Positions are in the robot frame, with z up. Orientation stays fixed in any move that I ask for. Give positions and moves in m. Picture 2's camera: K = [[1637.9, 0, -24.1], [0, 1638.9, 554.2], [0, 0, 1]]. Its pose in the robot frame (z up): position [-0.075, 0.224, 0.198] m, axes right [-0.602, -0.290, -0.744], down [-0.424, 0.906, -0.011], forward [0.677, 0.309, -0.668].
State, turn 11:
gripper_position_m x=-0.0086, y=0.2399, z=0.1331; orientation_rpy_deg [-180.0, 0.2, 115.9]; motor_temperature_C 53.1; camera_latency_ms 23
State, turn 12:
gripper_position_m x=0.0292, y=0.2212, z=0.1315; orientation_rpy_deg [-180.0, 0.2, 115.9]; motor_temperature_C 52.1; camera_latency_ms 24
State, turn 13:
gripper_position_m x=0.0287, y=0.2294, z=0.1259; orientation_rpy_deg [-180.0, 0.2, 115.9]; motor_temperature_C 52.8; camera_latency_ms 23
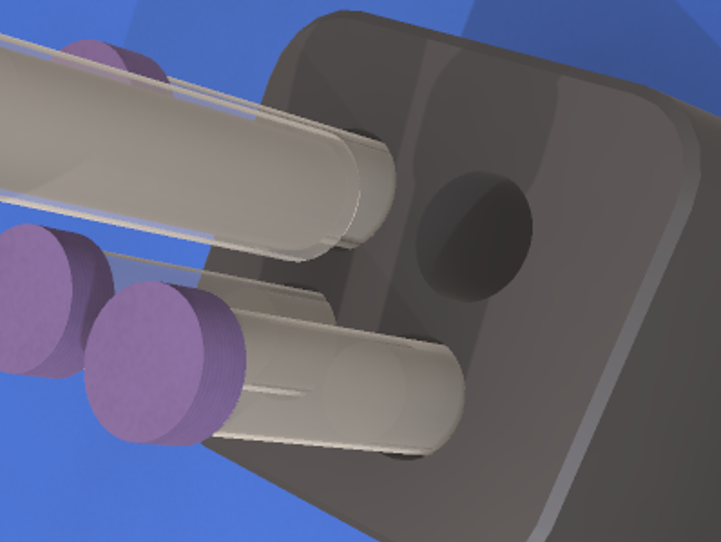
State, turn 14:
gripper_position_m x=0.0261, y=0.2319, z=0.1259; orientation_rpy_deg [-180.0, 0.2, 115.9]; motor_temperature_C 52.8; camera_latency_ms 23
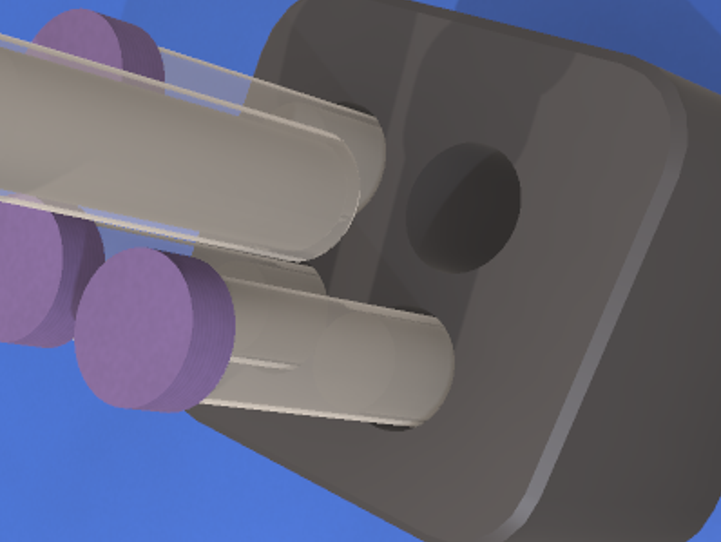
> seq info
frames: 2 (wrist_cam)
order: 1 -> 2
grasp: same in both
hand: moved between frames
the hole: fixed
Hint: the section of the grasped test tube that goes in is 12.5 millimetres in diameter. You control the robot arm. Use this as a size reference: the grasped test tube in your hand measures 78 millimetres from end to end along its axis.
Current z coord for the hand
0.1259 m

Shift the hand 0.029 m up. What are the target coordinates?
x=0.0261, y=0.2319, z=0.1549
